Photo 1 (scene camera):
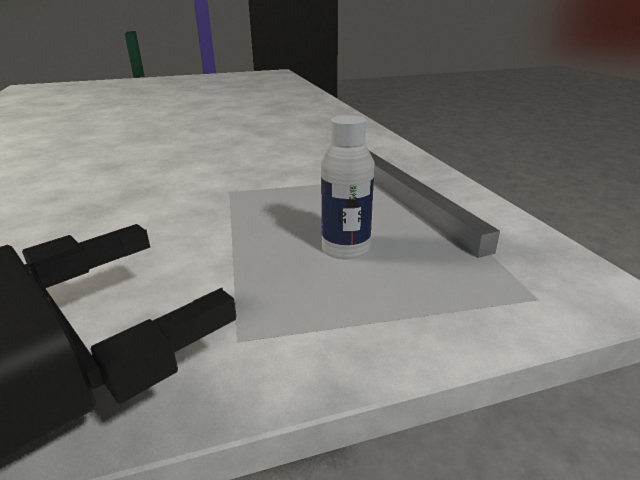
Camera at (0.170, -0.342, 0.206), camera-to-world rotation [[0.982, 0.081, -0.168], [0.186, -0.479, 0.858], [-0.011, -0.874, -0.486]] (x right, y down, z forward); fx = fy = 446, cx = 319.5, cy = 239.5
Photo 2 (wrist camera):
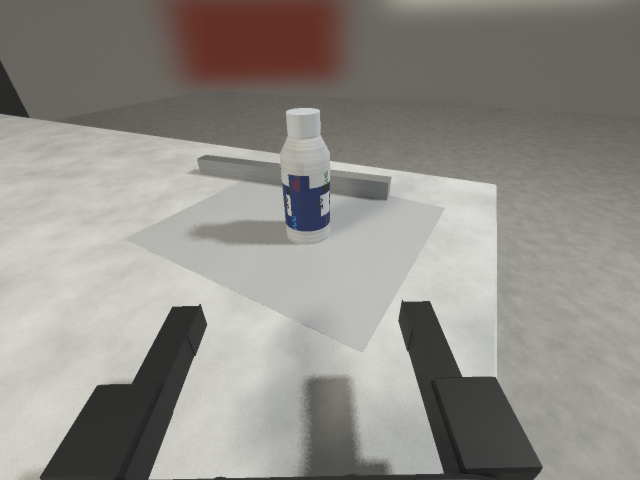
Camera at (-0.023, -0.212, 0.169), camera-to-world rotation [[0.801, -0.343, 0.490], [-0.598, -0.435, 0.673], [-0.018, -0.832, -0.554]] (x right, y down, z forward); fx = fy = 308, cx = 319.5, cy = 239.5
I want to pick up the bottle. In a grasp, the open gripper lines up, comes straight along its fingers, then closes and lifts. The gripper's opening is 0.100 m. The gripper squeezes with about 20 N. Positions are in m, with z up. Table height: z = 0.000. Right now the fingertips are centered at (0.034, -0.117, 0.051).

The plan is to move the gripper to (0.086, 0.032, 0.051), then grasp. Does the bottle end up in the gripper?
No.

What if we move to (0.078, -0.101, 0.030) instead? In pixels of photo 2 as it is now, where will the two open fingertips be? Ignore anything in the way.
(270, 291) and (423, 288)

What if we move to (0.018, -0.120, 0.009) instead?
(196, 383) and (375, 379)

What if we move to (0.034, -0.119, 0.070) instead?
(196, 289) and (408, 284)

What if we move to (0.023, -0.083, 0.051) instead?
(166, 287) and (341, 283)
